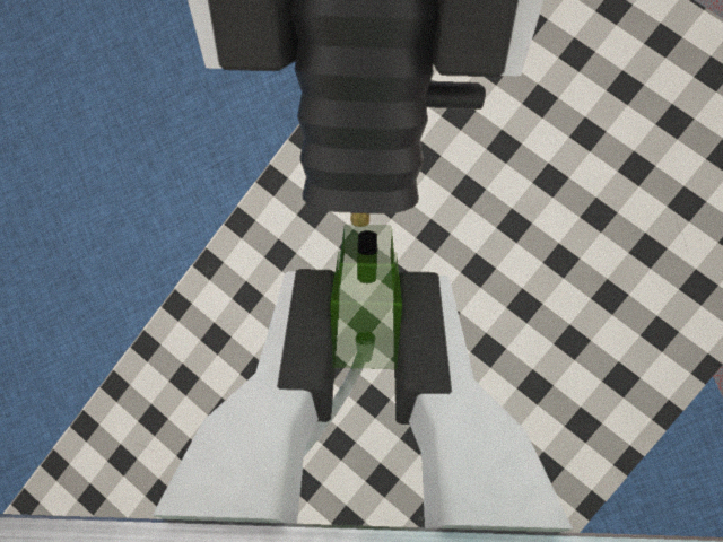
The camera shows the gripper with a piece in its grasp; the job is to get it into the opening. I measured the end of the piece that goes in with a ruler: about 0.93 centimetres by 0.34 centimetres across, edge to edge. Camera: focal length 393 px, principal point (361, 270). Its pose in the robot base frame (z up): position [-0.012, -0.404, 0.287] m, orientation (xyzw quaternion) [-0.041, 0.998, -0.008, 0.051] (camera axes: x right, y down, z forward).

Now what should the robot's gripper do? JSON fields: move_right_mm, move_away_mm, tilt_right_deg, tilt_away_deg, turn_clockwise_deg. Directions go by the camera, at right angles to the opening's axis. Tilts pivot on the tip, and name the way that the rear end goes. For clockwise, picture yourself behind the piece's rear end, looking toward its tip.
{"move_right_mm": 1.4, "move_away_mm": -0.4, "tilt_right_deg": -1, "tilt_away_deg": 1, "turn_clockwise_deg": 0}
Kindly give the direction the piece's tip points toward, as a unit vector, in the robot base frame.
[0.02, 0.82, -0.57]
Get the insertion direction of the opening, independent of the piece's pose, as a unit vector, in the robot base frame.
[0.00, 0.83, -0.56]
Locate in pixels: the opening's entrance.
(367, 242)
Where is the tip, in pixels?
(360, 215)
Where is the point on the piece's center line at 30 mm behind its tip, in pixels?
(366, 17)
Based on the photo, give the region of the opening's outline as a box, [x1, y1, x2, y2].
[357, 230, 377, 255]
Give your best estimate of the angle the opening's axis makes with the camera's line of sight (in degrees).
61°
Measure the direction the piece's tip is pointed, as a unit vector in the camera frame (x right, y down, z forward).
[-0.03, 0.83, 0.56]
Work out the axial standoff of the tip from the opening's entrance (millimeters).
5 mm
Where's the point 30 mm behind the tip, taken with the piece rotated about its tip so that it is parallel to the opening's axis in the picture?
(362, 17)
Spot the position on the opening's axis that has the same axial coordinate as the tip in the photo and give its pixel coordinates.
(368, 216)
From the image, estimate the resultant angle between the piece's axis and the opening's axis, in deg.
1°
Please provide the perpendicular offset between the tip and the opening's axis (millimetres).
1 mm
